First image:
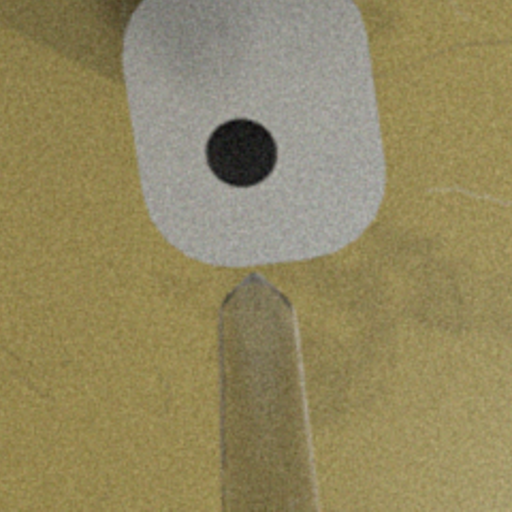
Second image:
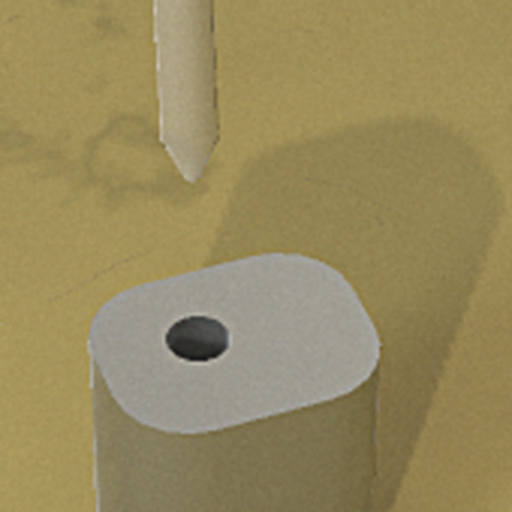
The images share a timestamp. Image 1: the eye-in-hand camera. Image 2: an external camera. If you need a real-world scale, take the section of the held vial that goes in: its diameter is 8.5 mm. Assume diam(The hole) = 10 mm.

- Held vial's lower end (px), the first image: (254, 281)
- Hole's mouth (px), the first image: (241, 153)
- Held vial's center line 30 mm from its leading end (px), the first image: (267, 467)
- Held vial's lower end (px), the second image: (192, 177)
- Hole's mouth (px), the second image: (198, 338)
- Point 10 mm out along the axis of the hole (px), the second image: (197, 291)
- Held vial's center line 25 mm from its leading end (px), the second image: (185, 38)
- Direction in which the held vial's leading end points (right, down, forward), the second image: [0.03, 0.71, 0.70]
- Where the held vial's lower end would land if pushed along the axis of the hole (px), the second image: (193, 331)
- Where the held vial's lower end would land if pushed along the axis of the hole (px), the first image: (228, 154)

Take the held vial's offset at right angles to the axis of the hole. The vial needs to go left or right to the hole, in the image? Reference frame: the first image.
Right

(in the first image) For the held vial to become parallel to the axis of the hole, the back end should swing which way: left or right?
Right
